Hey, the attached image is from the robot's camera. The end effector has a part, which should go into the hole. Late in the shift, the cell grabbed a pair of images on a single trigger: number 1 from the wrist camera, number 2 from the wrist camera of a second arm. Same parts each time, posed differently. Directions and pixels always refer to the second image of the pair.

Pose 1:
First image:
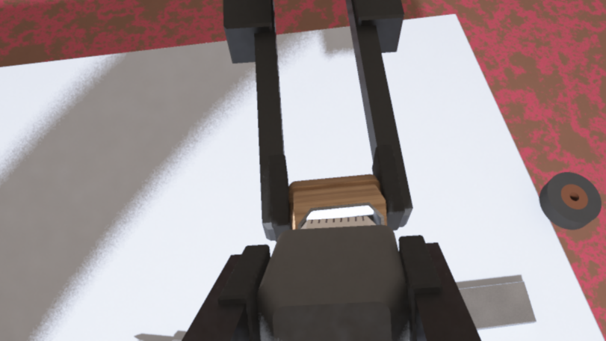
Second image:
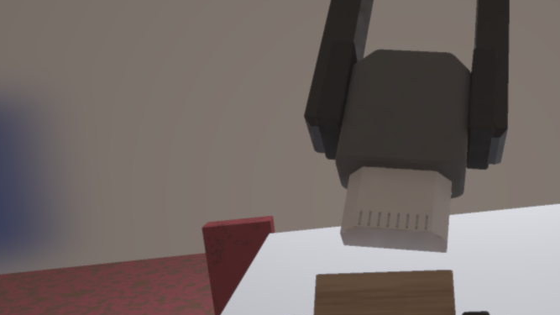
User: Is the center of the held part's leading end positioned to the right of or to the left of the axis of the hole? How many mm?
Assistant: right, 1.6 mm

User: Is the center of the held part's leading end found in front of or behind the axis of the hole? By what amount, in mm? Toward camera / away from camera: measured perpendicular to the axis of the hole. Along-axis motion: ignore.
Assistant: in front, 1.1 mm

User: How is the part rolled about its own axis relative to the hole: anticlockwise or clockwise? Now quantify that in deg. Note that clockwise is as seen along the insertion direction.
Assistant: 0°

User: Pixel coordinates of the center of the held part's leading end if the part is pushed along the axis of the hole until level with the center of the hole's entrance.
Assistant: (394, 282)

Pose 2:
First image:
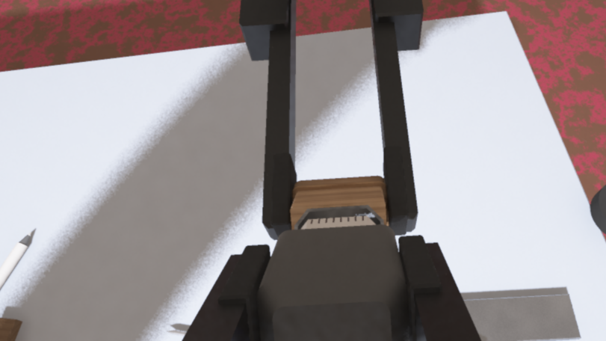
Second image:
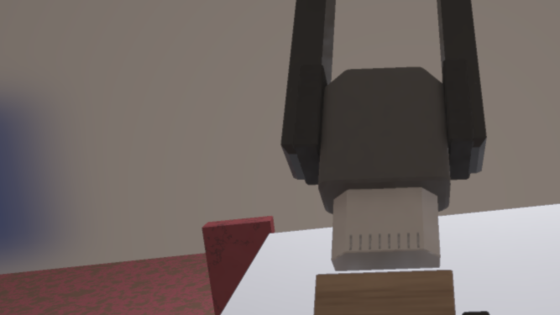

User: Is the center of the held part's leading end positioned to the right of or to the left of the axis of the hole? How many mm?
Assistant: 0.0 mm

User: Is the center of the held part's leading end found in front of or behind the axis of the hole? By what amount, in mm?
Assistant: 0.0 mm

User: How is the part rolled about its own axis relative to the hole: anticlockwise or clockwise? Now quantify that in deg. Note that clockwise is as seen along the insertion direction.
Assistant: 0°

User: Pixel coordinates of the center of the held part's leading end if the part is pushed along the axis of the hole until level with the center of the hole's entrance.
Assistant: (386, 284)

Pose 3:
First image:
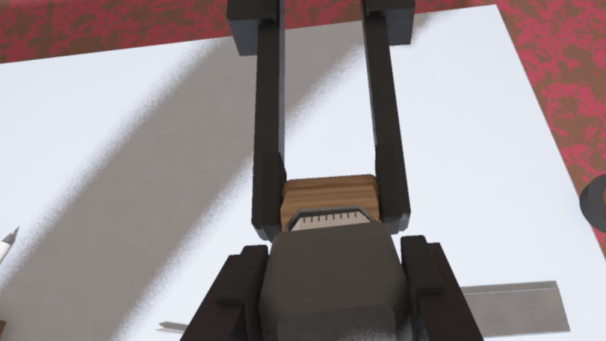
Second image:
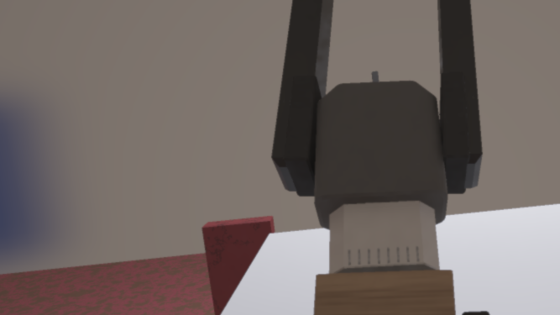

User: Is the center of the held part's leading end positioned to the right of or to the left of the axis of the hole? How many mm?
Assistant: left, 0.3 mm

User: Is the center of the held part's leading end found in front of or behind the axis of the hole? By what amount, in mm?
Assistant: behind, 0.1 mm

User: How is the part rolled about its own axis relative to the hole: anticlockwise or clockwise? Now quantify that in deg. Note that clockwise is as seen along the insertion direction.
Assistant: anticlockwise, 2°

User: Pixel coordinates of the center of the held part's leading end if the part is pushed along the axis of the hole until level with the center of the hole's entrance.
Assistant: (384, 285)

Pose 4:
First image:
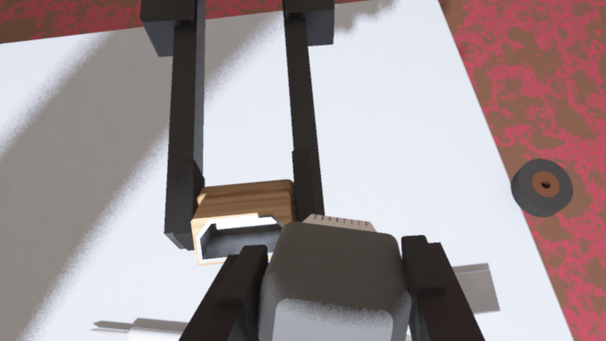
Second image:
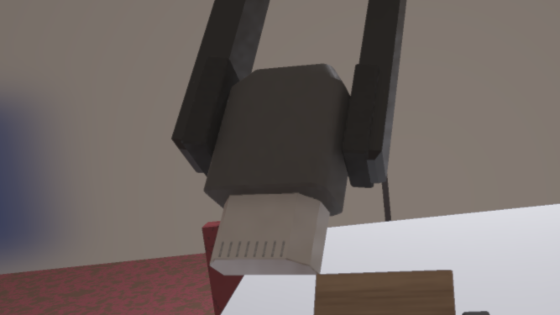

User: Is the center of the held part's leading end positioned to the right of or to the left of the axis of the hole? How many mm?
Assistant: left, 26.3 mm

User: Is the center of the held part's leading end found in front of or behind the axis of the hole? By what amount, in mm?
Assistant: behind, 4.6 mm

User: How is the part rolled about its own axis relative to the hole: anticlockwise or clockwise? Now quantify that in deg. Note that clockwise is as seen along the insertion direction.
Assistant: clockwise, 11°

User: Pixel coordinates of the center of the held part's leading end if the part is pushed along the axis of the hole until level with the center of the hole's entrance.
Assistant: (257, 288)

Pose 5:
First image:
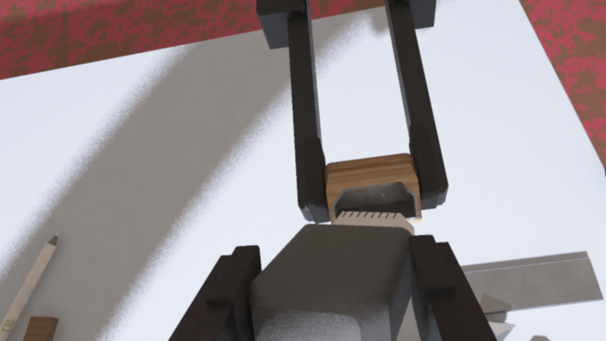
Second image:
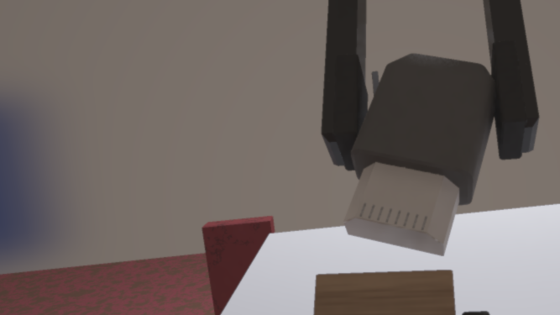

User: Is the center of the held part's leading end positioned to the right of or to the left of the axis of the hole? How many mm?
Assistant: right, 1.5 mm

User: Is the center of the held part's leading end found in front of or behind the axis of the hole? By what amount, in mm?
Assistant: behind, 2.2 mm

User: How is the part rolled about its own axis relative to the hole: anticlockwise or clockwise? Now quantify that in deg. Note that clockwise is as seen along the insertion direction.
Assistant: clockwise, 3°

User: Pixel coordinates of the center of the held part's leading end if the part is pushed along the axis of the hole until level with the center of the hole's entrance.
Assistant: (393, 288)
